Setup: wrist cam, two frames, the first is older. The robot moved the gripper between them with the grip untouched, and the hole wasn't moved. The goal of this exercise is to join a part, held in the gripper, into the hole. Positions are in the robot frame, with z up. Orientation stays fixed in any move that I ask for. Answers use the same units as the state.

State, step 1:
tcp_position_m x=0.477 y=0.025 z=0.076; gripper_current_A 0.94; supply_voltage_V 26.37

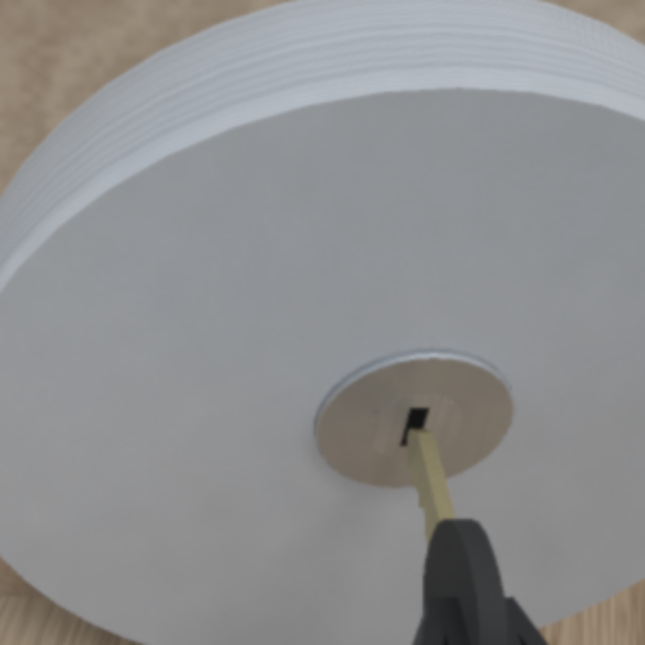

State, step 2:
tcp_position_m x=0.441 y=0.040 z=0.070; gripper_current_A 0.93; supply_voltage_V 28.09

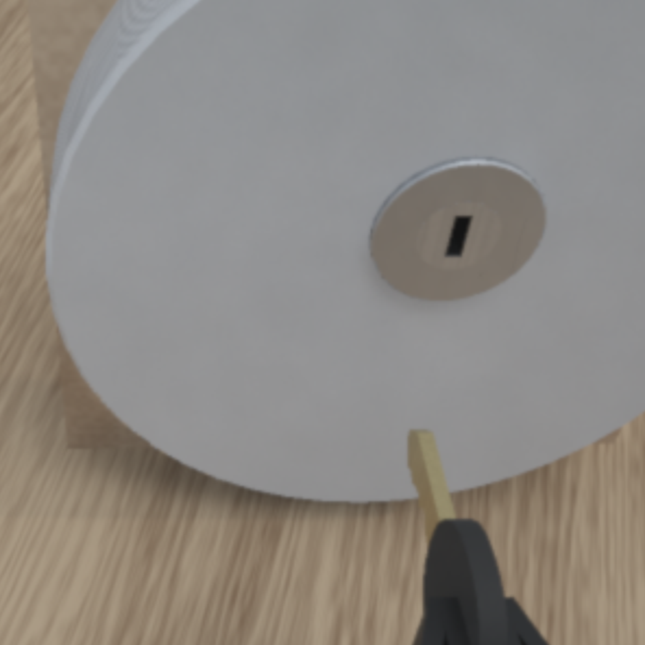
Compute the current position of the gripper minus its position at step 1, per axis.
x=-0.036 y=0.015 z=-0.006
